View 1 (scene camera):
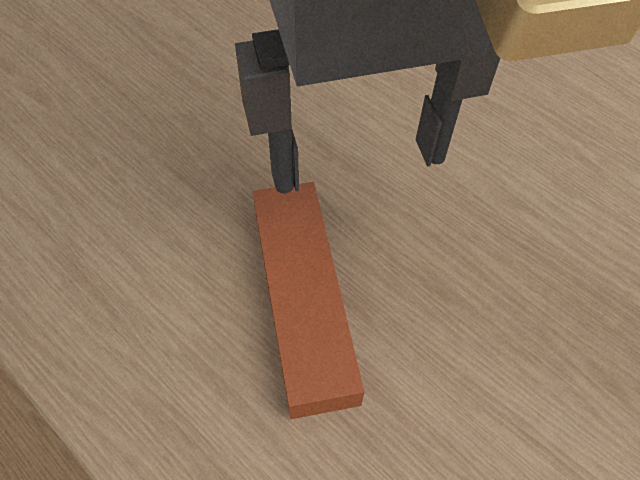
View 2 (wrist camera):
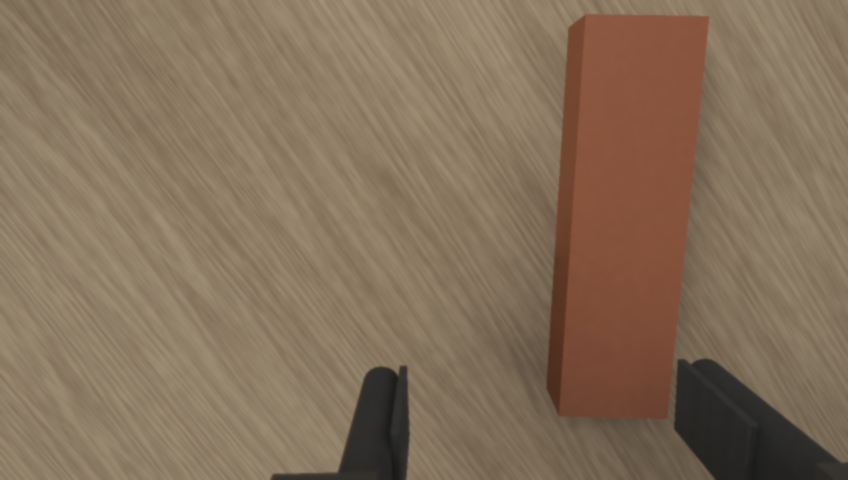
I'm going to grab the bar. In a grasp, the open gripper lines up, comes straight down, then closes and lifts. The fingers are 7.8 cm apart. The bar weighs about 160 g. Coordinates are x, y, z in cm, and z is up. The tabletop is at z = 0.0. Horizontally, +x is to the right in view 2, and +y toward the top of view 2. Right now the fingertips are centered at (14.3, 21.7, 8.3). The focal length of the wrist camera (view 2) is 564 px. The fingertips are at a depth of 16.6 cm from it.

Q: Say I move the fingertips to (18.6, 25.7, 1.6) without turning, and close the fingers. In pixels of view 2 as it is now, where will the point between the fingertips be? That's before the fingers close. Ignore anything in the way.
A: (621, 225)

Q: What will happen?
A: It's held firmly, and lifts cleanly.
